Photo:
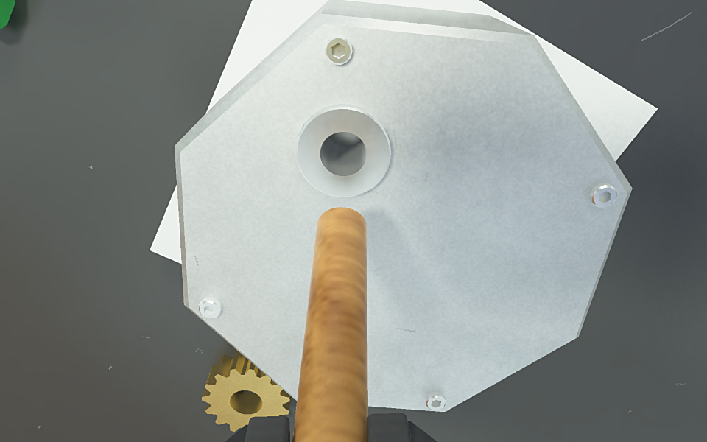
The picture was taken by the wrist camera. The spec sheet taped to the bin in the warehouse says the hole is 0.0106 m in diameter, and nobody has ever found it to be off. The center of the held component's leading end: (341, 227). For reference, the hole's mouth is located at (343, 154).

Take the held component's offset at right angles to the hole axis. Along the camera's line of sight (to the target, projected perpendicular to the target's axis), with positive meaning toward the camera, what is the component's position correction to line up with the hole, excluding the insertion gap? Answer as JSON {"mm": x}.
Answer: {"mm": 10}
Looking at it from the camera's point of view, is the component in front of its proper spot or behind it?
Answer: behind
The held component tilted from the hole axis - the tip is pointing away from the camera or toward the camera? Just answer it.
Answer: Toward
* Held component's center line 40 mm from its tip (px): (332, 396)
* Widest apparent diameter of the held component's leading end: 50 px
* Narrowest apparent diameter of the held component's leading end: 39 px
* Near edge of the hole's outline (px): (344, 131)
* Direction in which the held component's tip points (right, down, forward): [0.01, -0.62, 0.79]
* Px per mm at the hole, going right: 4.4
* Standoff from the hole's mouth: 17 mm
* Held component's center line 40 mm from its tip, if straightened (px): (333, 358)
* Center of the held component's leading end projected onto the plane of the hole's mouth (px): (343, 194)
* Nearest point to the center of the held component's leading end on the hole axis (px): (341, 182)
